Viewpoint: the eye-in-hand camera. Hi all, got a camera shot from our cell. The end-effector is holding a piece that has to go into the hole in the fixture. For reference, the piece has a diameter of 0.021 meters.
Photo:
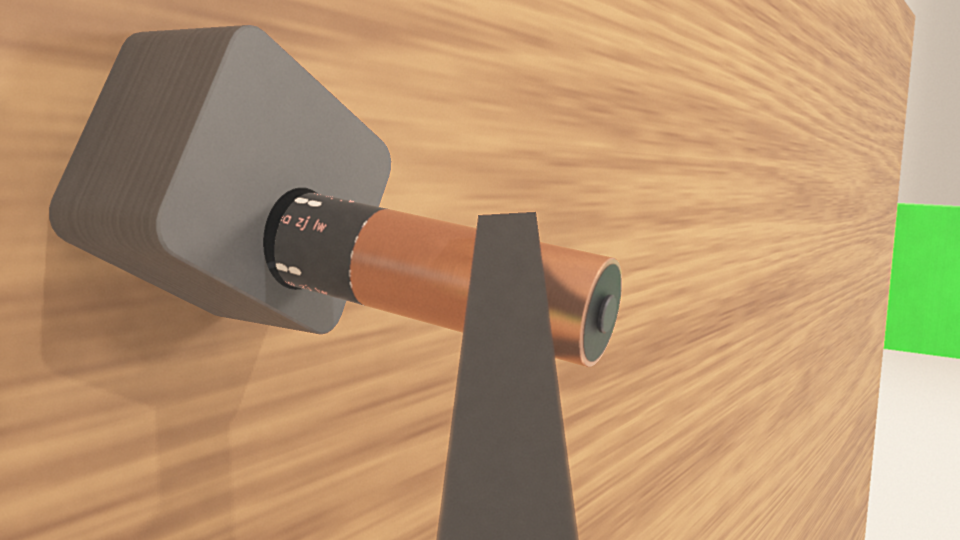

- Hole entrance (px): (300, 238)
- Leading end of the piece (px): (304, 239)
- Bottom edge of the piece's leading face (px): (295, 286)
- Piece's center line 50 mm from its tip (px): (507, 289)
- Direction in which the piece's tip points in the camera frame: [-0.88, -0.21, 0.43]
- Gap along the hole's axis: 2 mm
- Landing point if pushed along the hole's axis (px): (299, 239)
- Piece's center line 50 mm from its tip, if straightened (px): (500, 260)
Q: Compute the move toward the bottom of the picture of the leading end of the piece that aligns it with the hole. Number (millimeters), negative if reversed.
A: 0
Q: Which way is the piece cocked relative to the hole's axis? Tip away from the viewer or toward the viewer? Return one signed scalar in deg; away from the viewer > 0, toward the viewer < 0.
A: -6
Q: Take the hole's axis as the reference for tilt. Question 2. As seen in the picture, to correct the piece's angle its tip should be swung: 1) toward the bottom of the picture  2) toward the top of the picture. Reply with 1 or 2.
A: 1
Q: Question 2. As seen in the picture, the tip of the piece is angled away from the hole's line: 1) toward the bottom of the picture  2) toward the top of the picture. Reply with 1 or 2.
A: 2
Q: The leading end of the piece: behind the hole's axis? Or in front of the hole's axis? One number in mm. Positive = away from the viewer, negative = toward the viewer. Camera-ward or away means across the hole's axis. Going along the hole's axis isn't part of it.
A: 0
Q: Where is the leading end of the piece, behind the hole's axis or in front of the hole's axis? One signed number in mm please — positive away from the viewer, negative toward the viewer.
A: 0
